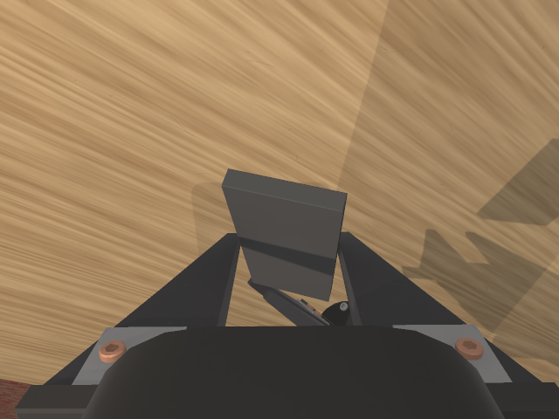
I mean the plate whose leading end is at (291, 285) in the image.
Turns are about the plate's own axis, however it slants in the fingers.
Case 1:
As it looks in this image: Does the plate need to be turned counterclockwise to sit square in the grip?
yes
